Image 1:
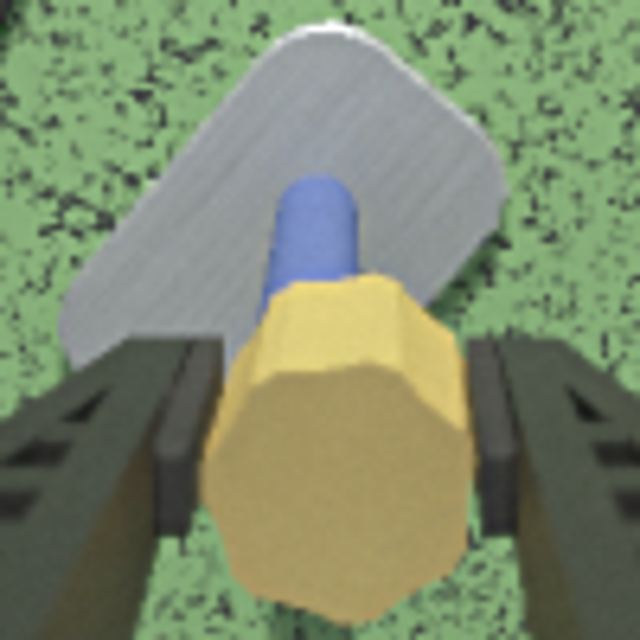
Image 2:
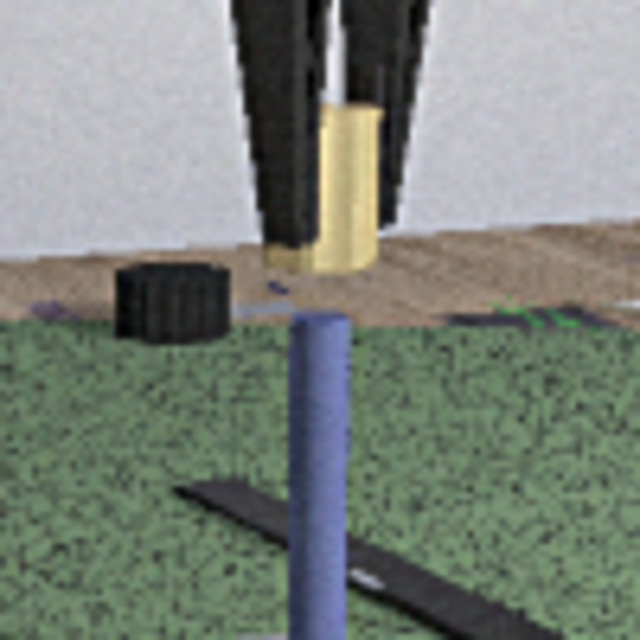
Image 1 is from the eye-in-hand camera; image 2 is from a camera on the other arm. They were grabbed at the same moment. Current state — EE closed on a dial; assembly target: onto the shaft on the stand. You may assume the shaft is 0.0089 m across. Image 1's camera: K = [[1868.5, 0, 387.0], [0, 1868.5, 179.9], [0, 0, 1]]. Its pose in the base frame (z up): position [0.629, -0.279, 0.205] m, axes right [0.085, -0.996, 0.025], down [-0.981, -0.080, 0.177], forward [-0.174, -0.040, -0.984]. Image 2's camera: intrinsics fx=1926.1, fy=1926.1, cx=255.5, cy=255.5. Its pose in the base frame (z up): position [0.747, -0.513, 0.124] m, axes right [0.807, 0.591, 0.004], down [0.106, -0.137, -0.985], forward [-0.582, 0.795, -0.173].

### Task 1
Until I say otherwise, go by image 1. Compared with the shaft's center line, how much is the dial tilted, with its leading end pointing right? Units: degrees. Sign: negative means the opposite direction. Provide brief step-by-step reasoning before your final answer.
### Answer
Leading end at [347, 383]
20 mm back along its center line: [341, 476]
If it were straight, that would be at [349, 474]
The difference has a component of 8.0 px left
At about 16.03 px/mm, that's 8.0 / 16.03 = 0.5 mm
Its tail end leans asin(0.5 / 20) = 1° that way, so its leading end points right
Answer: 1
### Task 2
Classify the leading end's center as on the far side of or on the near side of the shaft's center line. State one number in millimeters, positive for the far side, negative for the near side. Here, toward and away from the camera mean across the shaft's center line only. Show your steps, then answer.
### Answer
Image 1: leading end at [347, 383], shaft at [307, 369]
Image 2: leading end at [317, 264], shaft at [319, 316]
Let g be the gap along the axis, d the offset away from image 1's camera, and s the offset to the right in image 1
s ≈ 3.1 mm
In image 1 it looks 0.8 mm out along the axis: 0.28 g + 0.96 d - 0.04 s = 0.8
In image 2 it looks 7.5 mm out along the axis: 0.98 g + 0.1 d - 0.17 s = 7.5
Solving: g = 8.3 mm, d = -1.5 mm
Answer: -1.5
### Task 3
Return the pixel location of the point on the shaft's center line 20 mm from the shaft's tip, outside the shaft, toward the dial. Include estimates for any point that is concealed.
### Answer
[302, 452]
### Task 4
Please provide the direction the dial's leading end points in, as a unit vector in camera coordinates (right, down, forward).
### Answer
[0.00, -0.18, 0.98]
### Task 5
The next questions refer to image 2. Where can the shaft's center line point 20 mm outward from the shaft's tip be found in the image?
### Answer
[320, 183]
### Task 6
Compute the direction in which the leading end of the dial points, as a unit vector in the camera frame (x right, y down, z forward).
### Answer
[-0.01, 0.99, 0.15]
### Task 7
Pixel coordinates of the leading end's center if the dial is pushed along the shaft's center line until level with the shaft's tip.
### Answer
[317, 320]
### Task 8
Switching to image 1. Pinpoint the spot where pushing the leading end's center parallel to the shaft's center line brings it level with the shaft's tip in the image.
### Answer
[347, 352]
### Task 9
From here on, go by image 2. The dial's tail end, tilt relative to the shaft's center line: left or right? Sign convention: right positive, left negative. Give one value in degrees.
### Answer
0
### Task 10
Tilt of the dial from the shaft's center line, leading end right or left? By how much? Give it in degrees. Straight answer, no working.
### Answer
0°
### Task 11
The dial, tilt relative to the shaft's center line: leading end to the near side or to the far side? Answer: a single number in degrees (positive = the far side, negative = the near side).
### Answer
-1
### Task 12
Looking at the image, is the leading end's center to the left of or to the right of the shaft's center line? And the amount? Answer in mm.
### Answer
0.4 mm left
